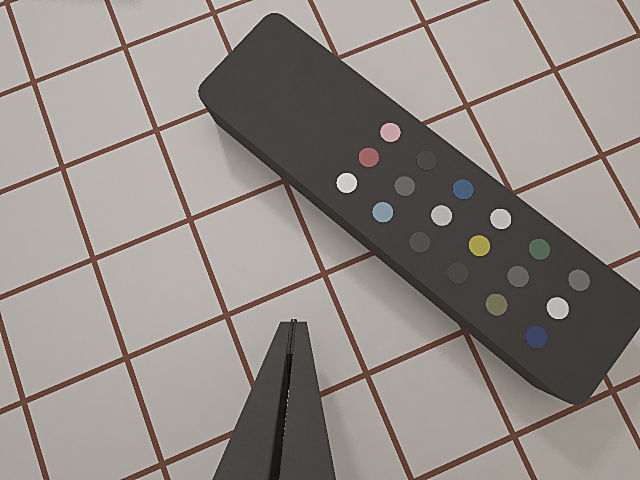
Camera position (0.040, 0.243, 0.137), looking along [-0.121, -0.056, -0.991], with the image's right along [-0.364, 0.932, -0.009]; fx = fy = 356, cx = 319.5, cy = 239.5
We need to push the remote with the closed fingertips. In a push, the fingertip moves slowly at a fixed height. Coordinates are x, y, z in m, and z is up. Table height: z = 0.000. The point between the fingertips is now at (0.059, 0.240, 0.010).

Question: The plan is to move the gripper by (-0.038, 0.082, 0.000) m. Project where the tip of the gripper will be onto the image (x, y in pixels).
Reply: (554, 321)

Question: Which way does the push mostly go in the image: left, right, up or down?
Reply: right

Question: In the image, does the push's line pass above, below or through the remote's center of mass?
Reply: Below it

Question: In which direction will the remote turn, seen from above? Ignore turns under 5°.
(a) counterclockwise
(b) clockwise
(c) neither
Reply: a
